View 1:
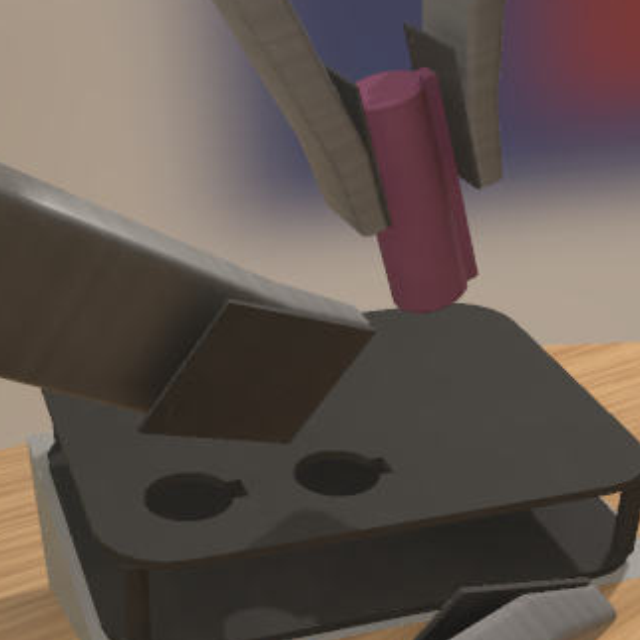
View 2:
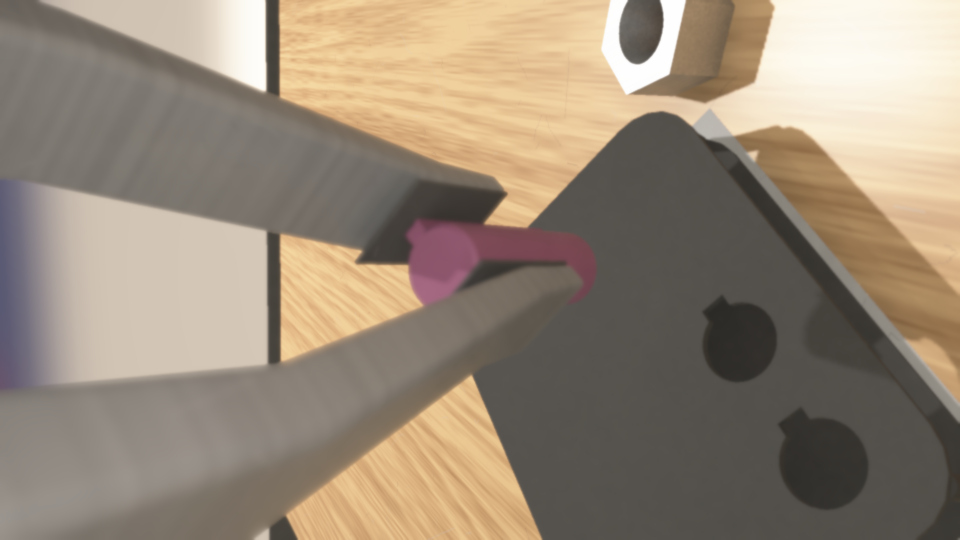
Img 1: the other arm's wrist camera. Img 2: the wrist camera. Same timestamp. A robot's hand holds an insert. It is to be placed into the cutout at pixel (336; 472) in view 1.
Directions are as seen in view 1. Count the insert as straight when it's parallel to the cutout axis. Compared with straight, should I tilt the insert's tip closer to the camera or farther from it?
Closer to the camera.
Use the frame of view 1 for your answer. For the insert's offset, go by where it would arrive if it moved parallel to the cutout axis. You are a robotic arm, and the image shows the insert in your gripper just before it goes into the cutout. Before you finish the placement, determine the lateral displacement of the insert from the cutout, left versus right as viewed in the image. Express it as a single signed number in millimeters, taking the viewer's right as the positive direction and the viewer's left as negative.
+16.9 mm
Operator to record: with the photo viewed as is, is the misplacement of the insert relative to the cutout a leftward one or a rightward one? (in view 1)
Rightward
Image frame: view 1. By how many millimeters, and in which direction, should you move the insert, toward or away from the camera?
20.3 mm toward the camera
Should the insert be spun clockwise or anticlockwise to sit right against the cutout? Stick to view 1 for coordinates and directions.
clockwise
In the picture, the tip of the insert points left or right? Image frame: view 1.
right
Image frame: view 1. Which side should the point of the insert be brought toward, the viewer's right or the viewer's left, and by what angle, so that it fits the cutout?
The viewer's left, 16°
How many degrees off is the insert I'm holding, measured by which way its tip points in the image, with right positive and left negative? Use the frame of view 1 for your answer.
16°
